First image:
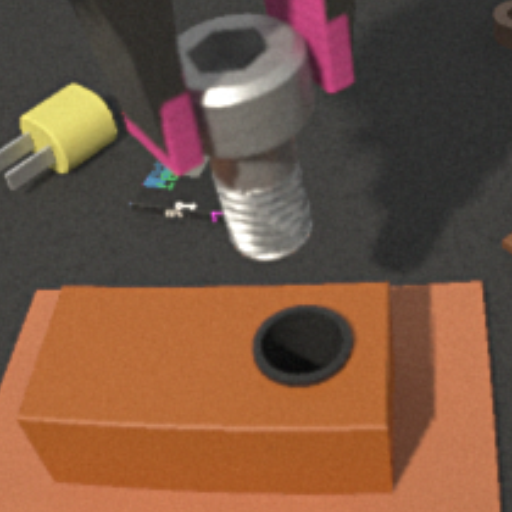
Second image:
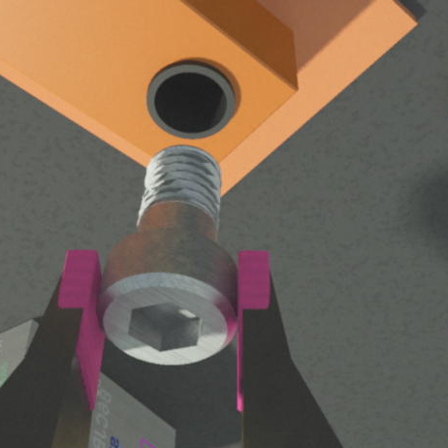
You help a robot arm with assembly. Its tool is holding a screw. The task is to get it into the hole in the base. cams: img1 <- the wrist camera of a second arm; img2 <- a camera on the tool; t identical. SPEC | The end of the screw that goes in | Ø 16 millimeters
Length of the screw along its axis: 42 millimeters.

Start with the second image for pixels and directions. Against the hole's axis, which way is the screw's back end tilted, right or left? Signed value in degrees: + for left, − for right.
2
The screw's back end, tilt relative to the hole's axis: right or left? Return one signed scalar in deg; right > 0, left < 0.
-2
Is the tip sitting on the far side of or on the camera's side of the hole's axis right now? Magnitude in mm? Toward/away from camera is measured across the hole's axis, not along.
camera's side, 4 mm
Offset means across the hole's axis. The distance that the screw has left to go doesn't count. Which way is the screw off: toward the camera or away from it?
Toward the camera, 4 mm.
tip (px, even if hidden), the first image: (272, 231)
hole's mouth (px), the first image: (301, 342)
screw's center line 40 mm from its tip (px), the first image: (230, 58)
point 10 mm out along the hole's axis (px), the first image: (295, 311)
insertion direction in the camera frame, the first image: [0.14, 0.84, 0.53]
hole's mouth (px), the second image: (190, 103)
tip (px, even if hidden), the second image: (185, 172)
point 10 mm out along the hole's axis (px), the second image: (188, 129)
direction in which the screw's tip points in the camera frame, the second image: [0.04, -0.74, 0.67]
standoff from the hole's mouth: 30 mm
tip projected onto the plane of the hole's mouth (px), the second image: (190, 90)
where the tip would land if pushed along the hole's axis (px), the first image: (291, 331)
